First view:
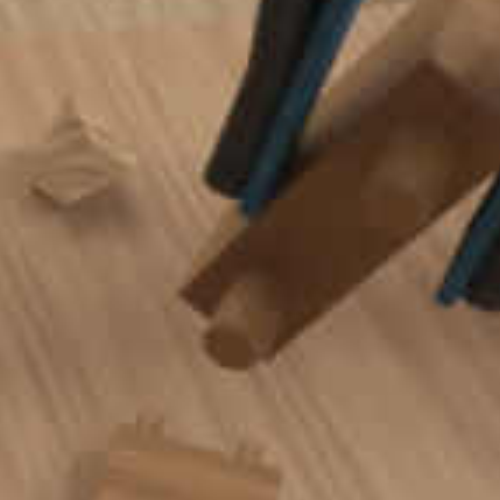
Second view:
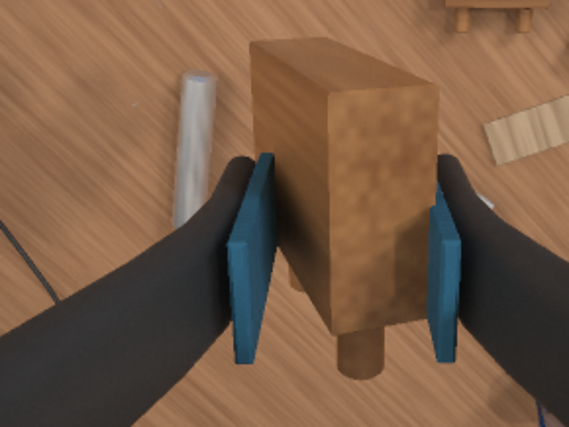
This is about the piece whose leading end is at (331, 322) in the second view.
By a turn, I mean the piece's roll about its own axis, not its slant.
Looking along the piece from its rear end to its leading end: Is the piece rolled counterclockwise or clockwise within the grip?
Counterclockwise
